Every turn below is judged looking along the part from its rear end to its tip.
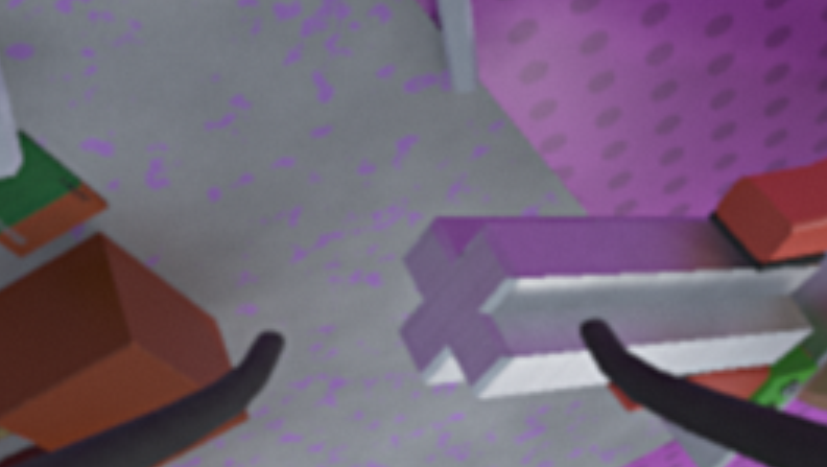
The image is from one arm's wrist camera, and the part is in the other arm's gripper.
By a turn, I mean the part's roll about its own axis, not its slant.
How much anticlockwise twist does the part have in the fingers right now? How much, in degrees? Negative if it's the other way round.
5.8
